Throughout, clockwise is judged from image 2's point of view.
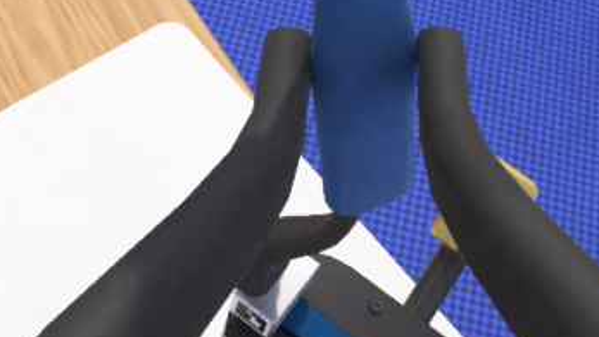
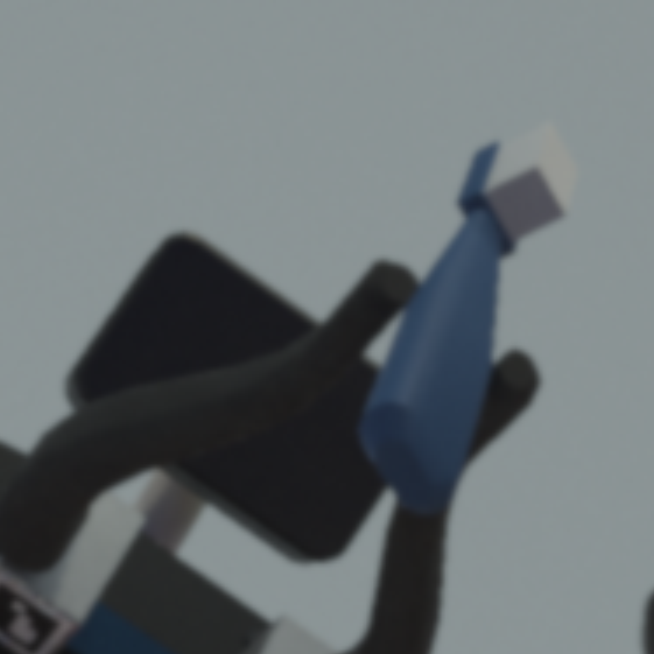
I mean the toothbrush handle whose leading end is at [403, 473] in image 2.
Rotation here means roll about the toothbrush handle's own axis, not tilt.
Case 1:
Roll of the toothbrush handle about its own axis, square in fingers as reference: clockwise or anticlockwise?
clockwise

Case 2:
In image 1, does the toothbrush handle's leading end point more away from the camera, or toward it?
away

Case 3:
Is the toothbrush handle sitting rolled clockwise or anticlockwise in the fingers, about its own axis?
clockwise
